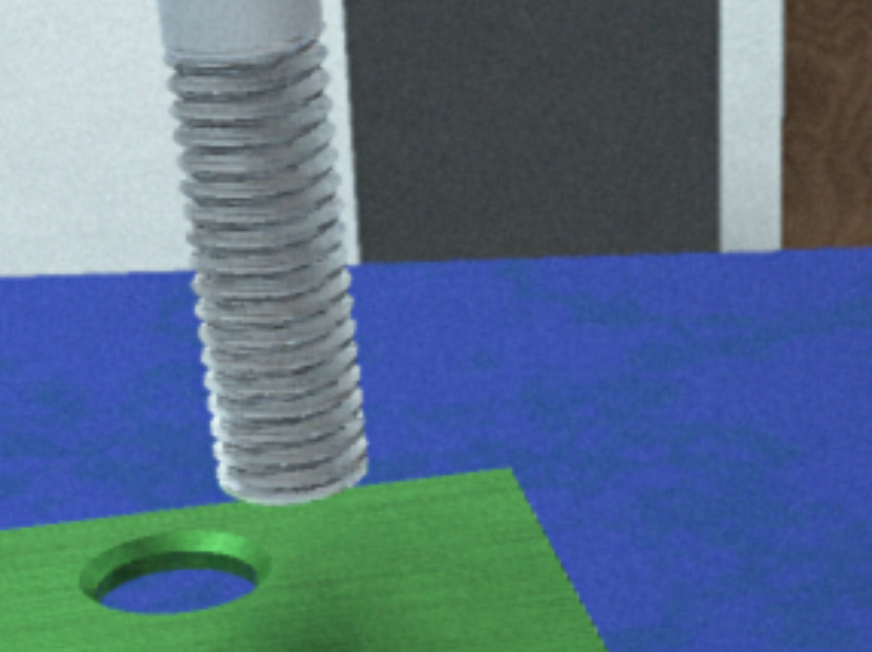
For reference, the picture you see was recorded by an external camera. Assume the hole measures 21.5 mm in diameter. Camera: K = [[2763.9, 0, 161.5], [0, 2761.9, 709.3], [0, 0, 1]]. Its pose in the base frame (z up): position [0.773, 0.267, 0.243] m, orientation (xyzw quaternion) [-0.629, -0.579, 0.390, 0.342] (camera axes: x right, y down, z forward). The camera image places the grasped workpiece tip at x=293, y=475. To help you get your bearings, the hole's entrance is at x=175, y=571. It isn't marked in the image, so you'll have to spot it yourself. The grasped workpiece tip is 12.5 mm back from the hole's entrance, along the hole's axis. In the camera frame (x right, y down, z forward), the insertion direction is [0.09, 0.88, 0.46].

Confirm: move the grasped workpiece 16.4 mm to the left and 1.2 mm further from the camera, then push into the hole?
Yes. It's already straight, so go ahead.
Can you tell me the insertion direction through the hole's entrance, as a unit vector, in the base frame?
[0.00, 0.00, -1.00]
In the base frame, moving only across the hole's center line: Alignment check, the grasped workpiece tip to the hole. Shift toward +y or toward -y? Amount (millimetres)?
-y, 16.4 mm
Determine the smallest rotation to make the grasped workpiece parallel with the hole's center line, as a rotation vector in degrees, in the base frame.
[-2, -1, 0]
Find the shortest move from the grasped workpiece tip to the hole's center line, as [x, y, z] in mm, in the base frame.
[-1.4, -16.4, 0.0]
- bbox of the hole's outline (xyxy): [94, 537, 256, 607]
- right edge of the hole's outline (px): x=256, y=563
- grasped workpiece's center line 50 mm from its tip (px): x=250, y=96
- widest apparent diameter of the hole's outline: 163 px
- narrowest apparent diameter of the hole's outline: 68 px
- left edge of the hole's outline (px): x=94, y=578
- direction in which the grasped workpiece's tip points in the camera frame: [0.13, 0.87, 0.48]
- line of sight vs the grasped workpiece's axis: 66°
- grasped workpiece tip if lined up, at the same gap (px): x=166, y=483
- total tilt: 2°
